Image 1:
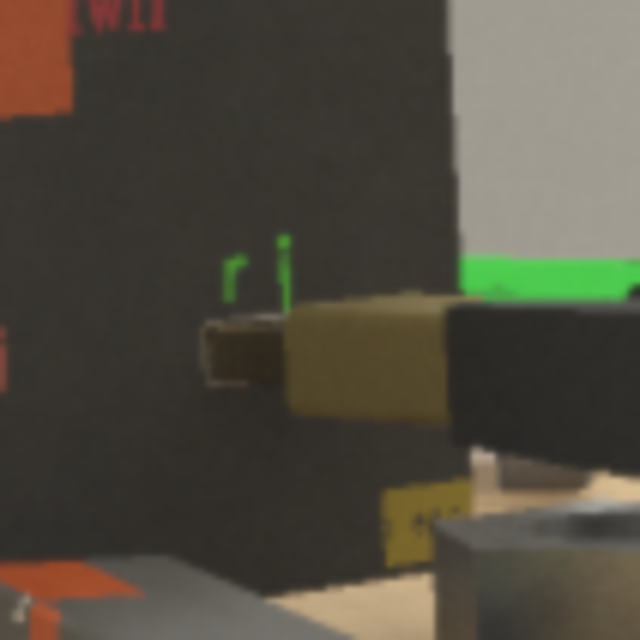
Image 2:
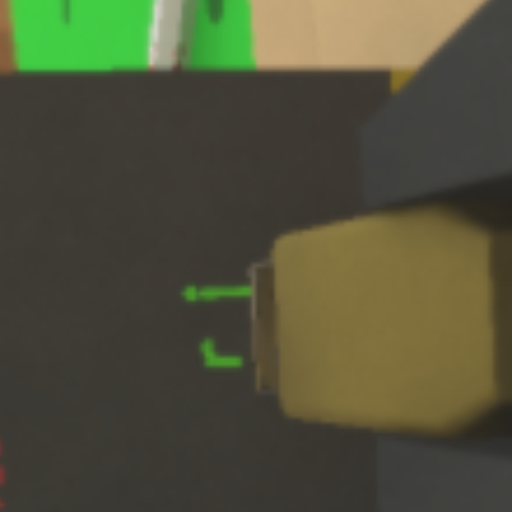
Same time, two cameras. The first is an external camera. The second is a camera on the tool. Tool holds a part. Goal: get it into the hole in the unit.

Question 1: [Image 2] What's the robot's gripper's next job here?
It's lined up and straight, so push it straight in.
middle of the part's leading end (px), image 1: [259, 347]
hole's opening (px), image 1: [257, 347]
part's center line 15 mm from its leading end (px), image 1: [374, 355]
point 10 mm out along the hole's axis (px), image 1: [333, 352]
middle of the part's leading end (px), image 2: [280, 326]
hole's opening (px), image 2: [280, 327]
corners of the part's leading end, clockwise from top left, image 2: [256, 267], [298, 265], [304, 385], [262, 388]
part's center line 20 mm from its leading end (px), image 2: [355, 323]
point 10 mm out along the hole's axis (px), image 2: [314, 326]
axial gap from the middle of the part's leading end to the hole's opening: 0.2 mm
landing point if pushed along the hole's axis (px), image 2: [280, 326]
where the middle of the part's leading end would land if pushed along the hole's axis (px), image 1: [258, 347]
